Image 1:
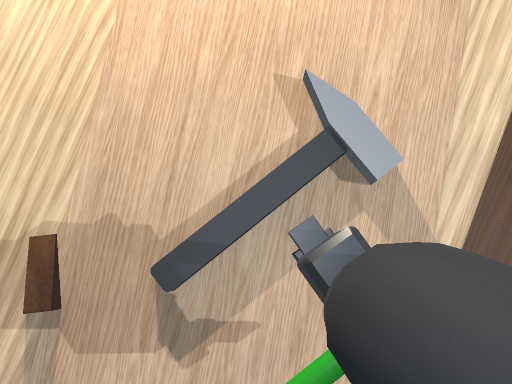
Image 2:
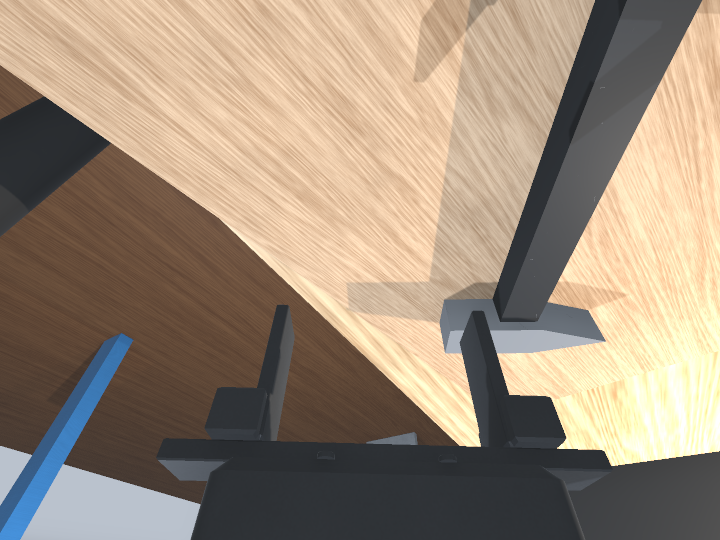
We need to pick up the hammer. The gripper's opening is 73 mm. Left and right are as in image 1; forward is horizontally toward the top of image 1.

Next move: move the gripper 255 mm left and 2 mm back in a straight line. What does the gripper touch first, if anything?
Nothing
